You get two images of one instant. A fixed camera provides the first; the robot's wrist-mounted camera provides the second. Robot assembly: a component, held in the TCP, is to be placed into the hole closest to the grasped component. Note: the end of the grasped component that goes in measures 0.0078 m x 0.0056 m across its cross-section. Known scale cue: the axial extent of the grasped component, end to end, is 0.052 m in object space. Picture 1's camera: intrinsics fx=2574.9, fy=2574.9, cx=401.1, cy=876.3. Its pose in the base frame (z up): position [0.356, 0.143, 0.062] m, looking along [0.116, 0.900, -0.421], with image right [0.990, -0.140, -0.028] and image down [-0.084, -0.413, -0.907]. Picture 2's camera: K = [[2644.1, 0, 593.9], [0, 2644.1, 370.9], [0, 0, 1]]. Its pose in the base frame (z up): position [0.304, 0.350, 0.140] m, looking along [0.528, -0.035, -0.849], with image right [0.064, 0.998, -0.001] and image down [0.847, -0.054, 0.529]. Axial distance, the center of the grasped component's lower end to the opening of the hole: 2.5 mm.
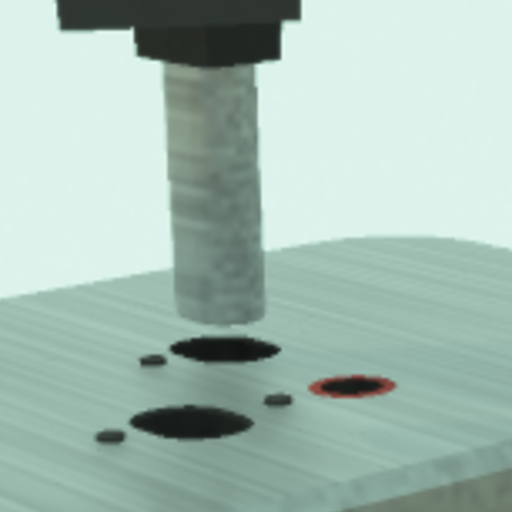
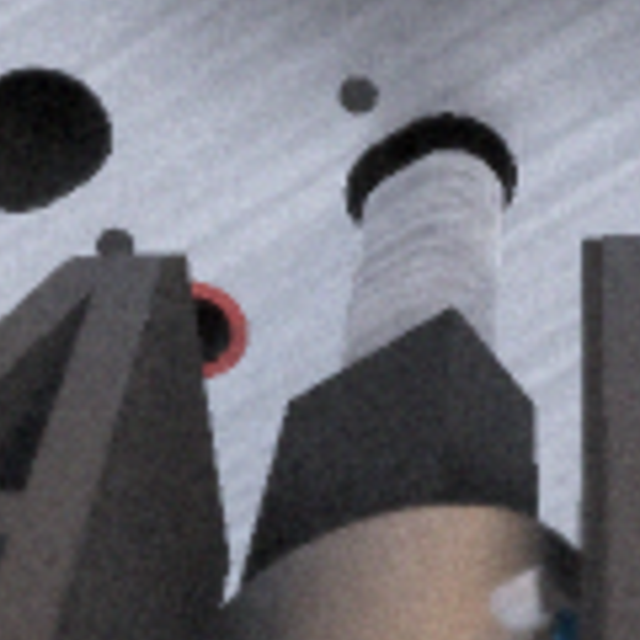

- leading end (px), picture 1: (220, 315)
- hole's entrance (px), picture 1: (224, 349)
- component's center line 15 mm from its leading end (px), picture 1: (210, 110)
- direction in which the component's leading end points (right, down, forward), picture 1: [0.02, 0.91, 0.42]
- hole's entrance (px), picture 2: (430, 185)
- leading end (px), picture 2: (433, 206)
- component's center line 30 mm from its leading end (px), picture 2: (394, 548)
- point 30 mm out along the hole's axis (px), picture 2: (393, 512)
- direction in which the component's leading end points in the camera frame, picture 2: [0.00, -0.54, 0.84]
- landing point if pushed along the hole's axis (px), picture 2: (436, 183)
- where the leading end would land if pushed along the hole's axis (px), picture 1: (222, 348)
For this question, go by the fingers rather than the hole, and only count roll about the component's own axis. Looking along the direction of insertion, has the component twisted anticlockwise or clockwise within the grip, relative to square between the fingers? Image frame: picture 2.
anticlockwise
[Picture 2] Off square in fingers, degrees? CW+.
-31°
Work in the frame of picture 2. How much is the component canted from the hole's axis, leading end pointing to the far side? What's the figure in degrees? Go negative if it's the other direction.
-1
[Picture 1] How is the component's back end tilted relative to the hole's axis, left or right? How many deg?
0°
